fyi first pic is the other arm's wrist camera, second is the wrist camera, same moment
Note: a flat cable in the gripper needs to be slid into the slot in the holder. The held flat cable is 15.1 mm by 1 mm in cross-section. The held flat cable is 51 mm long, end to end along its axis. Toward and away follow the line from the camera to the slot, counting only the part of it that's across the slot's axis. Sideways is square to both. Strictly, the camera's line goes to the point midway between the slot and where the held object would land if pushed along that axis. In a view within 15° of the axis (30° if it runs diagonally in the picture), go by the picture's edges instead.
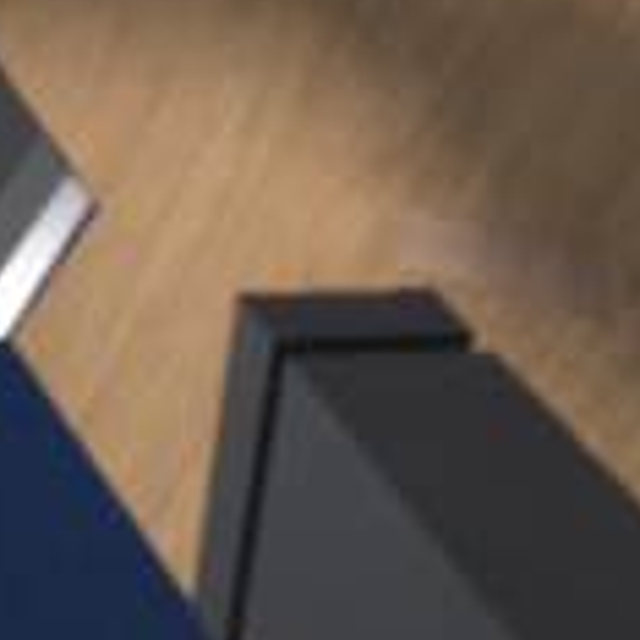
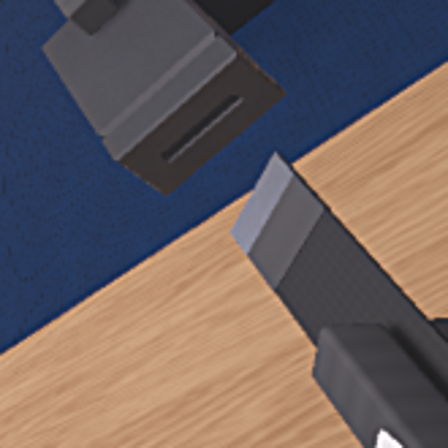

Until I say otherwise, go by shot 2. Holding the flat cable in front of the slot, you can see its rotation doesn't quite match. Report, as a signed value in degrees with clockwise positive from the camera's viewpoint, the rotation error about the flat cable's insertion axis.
-25 degrees

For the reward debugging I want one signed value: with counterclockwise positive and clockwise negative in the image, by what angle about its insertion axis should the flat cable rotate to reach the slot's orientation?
-25°

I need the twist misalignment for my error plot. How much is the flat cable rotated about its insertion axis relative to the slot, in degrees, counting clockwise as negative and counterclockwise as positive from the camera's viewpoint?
25°

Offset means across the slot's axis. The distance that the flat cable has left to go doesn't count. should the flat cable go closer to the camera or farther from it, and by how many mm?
farther from the camera, 9.1 mm

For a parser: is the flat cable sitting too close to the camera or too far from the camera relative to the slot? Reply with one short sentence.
It is too close to the camera.

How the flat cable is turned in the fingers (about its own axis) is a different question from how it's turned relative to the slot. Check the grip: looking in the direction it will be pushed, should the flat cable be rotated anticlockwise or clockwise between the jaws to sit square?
It should be rotated anticlockwise between the jaws.
